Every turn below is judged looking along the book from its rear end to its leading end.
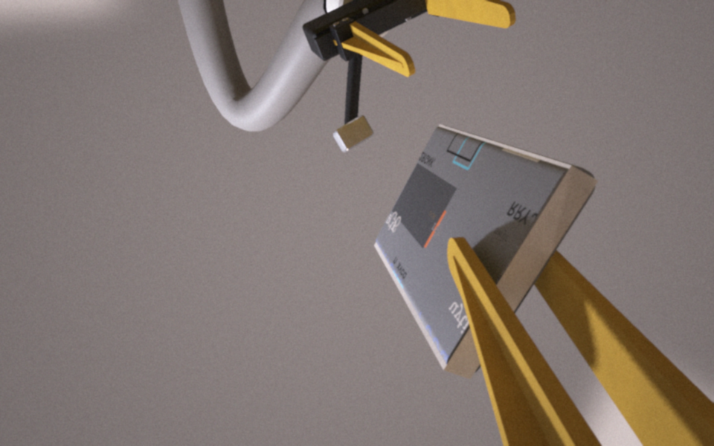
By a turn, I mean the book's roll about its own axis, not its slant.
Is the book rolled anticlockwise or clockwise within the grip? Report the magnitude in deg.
Clockwise, 30°
